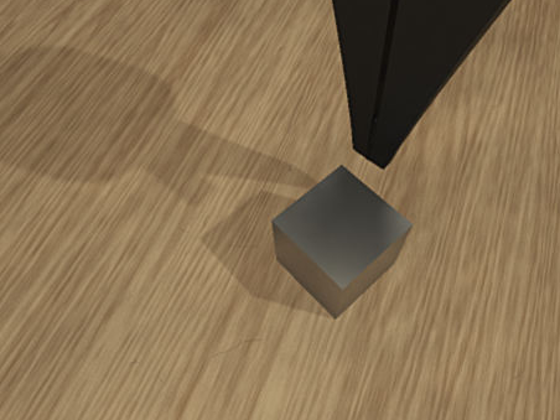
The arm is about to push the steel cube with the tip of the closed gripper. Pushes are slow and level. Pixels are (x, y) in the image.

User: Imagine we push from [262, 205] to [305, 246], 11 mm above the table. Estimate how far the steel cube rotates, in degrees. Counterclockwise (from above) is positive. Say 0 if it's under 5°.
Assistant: 20
